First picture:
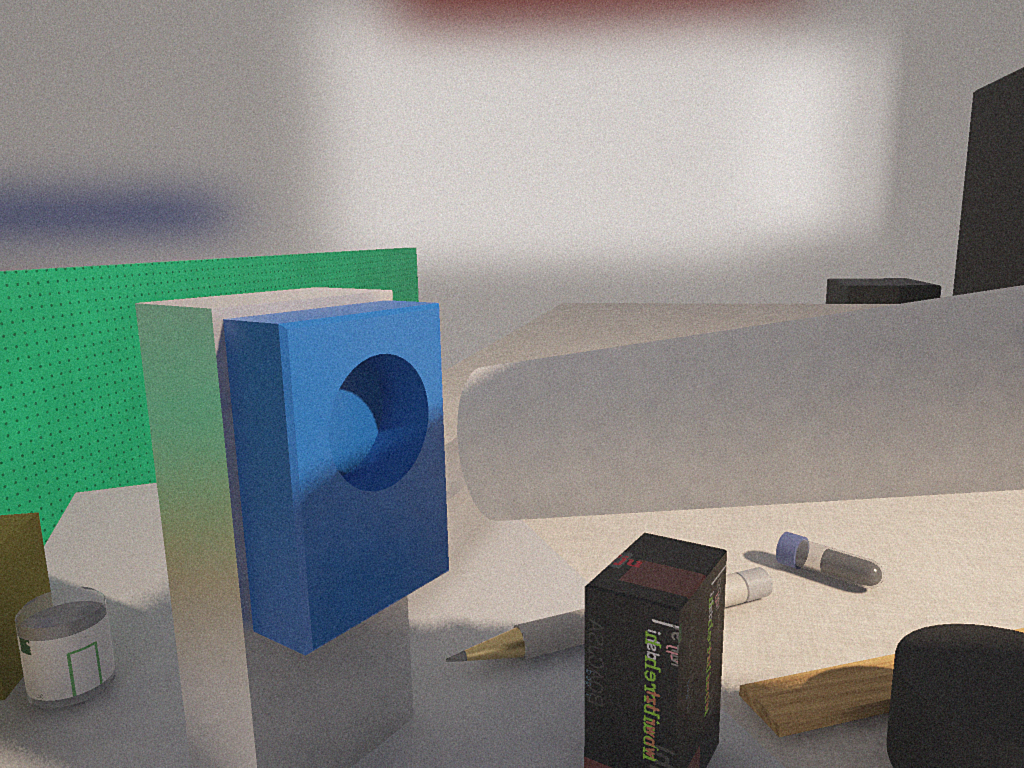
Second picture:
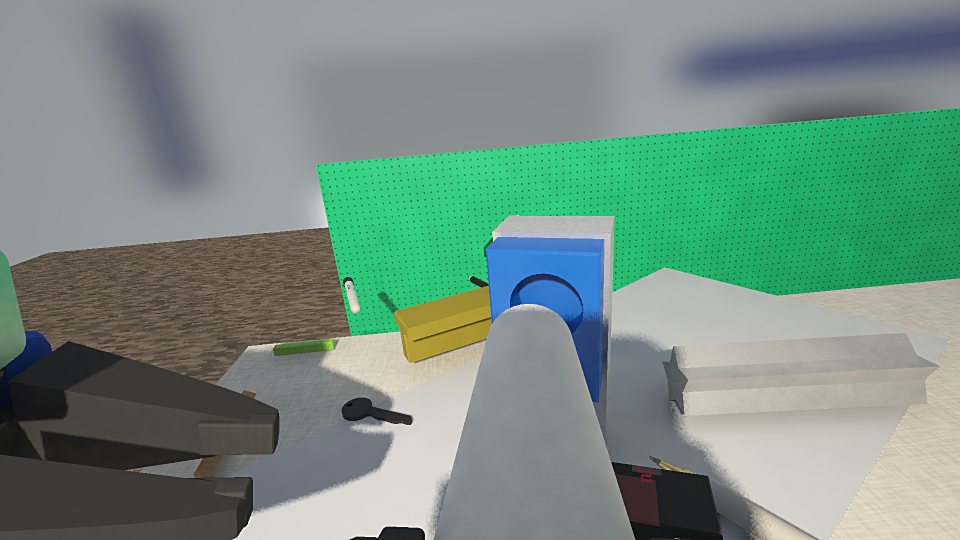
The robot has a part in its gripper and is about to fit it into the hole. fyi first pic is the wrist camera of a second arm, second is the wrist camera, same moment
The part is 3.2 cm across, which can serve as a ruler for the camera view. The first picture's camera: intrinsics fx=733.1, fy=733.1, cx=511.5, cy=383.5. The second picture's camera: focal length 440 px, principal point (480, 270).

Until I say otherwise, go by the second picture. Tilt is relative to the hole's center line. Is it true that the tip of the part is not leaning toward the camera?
Yes
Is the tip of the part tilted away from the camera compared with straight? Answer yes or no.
yes
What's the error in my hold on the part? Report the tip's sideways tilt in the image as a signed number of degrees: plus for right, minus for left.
-8°
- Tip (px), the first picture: (493, 442)
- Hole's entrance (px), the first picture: (382, 422)
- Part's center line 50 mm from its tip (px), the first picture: (742, 416)
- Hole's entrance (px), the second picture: (545, 308)
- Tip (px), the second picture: (529, 345)
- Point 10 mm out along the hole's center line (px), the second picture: (541, 318)
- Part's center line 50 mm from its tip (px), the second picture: (530, 412)
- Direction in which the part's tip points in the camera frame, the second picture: [0.10, -0.18, 0.98]
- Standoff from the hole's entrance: 32.0 mm
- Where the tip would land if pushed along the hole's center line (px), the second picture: (545, 308)
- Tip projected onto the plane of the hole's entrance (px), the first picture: (382, 422)
